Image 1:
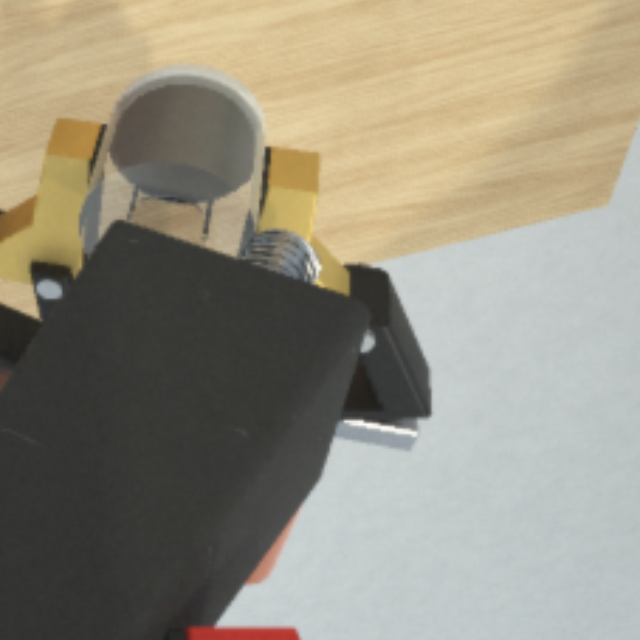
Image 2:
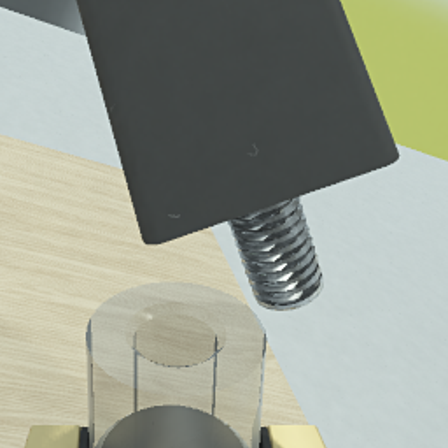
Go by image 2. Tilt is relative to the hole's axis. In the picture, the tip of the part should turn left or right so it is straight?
left
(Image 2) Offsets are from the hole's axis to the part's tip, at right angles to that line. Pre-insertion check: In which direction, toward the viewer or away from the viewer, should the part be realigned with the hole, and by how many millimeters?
Toward the viewer, 5.4 mm
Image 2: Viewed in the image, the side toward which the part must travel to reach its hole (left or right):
Left
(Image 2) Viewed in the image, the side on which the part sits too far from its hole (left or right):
Right
